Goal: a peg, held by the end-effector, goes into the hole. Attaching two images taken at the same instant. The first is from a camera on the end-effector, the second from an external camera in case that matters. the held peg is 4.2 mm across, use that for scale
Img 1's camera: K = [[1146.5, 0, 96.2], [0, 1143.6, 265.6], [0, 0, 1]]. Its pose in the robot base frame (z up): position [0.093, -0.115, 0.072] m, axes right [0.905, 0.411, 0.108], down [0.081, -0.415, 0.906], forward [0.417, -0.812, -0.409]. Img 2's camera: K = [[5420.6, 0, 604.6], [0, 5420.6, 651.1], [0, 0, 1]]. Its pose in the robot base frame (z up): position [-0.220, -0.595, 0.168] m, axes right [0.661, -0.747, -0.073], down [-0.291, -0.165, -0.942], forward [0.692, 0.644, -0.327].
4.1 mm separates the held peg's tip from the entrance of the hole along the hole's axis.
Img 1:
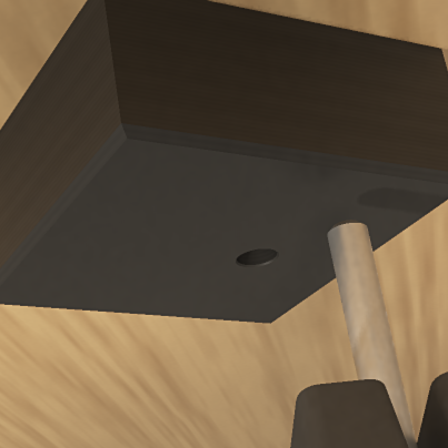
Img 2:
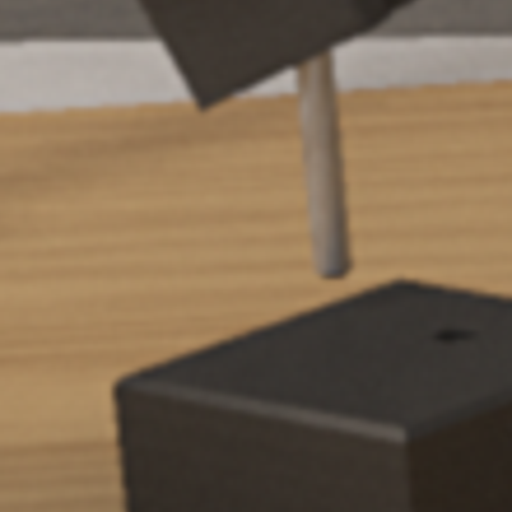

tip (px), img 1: [345, 225]
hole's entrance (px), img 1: [257, 258]
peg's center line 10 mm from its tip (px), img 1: [365, 313]
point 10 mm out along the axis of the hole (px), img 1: [271, 336]
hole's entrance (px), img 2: [456, 334]
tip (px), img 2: [334, 276]
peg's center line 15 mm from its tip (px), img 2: [321, 137]
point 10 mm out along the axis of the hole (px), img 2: [448, 240]
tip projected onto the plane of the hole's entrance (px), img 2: [337, 314]
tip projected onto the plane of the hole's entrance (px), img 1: [338, 191]
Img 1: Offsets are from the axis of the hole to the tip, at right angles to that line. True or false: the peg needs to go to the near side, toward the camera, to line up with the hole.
False
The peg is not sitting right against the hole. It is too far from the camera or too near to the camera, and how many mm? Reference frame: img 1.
Too near to the camera, by 13.4 mm.
